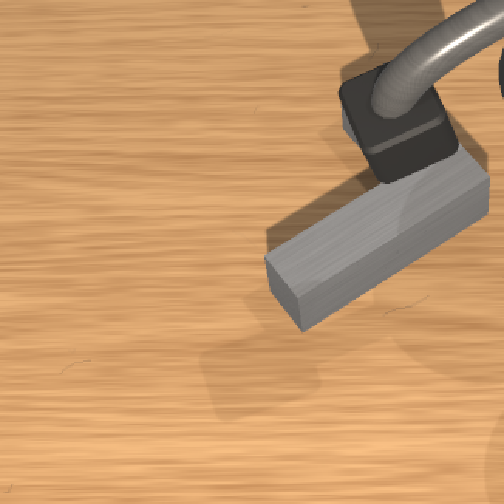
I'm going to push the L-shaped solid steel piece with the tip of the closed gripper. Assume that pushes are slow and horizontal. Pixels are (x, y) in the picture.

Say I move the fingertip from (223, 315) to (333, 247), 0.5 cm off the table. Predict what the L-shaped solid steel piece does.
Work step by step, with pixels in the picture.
In the picture, it goes mostly right.
The center of mass is at (385, 198). Projected to the push's height, it's at (386, 211).
The push's line passes through the center of mass.
Pushing right, through the center of mass, slides it with almost no turn.
Answer: It slides along with almost no turn.
